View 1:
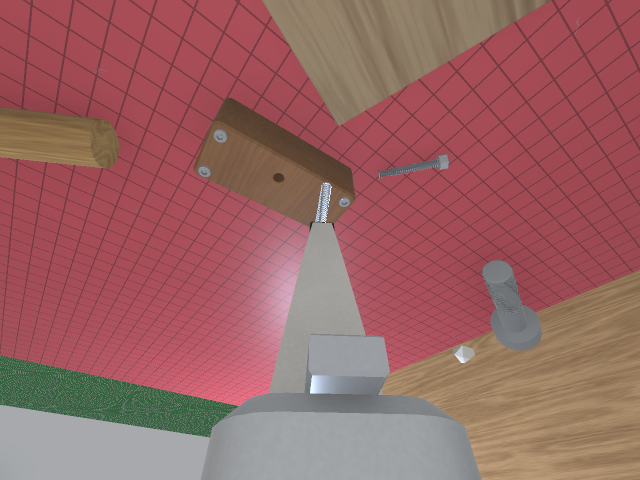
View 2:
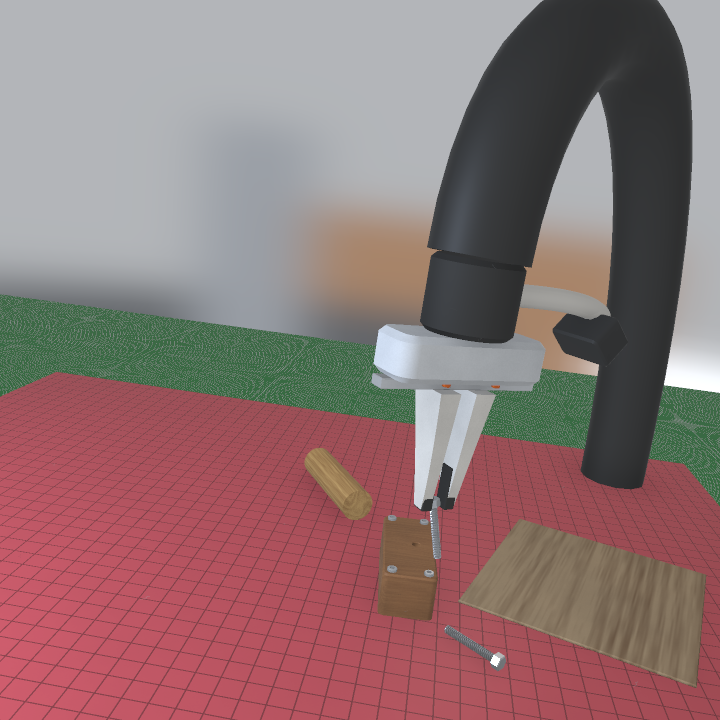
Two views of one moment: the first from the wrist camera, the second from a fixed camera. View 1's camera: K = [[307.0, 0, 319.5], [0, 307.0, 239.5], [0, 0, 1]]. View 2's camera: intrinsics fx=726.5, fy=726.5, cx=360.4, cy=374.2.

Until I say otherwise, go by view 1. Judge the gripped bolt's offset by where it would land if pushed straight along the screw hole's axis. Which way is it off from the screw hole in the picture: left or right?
Right
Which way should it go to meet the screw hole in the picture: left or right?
Left
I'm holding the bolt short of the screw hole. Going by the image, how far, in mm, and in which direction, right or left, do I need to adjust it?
24.3 mm, left
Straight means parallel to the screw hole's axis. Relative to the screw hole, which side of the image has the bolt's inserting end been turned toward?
Right
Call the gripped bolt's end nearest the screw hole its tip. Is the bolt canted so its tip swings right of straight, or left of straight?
Right
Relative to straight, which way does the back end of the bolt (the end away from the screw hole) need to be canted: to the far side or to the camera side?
Camera side
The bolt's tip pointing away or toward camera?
toward
